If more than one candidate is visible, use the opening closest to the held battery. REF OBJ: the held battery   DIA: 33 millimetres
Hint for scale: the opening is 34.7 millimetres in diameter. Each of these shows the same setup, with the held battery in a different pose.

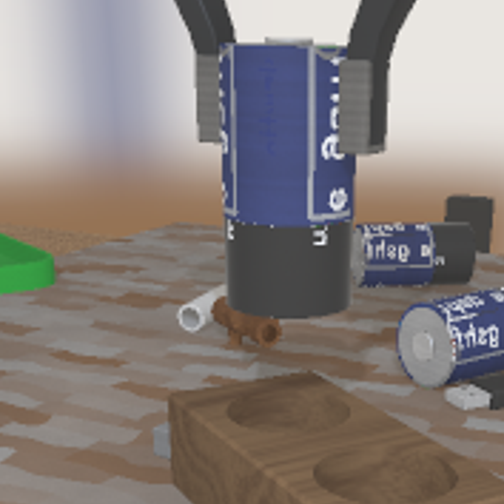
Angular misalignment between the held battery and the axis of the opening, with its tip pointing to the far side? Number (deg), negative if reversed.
0
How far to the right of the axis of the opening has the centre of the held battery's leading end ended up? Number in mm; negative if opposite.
0

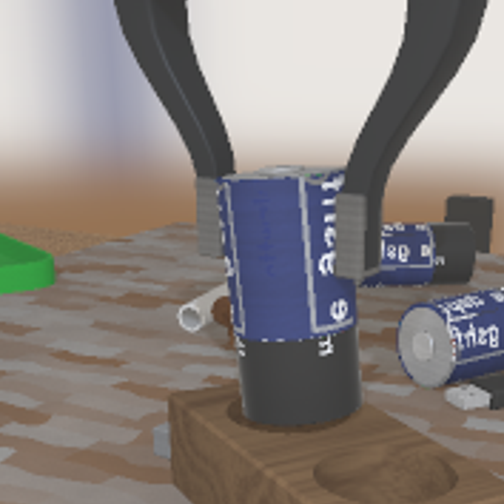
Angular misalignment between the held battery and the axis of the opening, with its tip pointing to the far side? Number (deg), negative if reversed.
-3
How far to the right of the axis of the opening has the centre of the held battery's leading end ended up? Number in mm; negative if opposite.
4

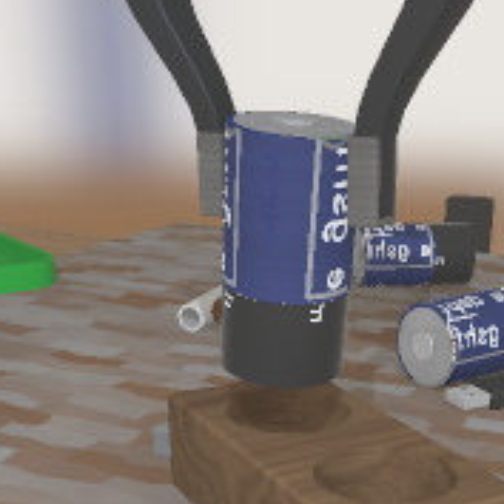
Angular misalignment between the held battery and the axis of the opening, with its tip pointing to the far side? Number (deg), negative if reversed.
5
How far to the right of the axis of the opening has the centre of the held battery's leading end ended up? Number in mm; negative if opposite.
-2

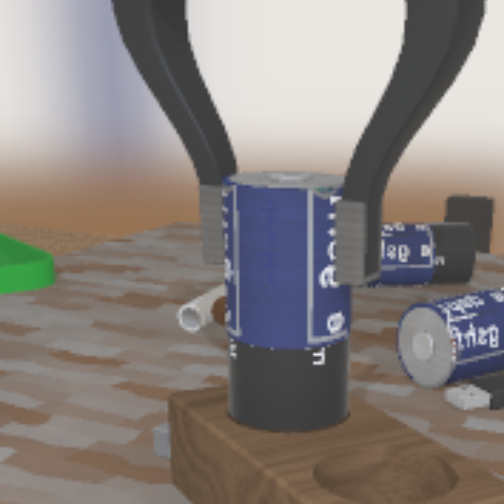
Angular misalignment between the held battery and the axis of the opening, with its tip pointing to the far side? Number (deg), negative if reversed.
0
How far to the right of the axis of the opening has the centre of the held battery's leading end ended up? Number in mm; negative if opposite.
0

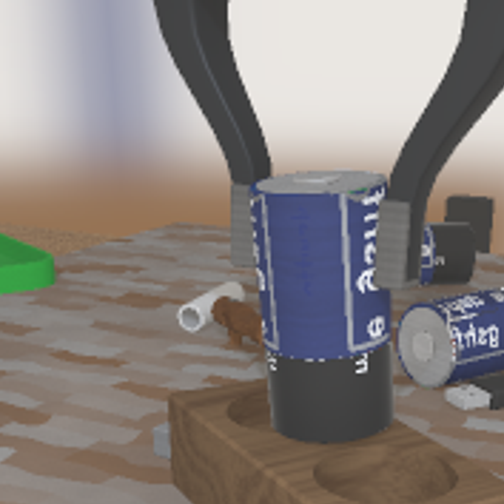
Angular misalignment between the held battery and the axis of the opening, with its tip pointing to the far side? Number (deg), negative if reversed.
2
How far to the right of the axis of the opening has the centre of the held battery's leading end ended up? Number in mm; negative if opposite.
12
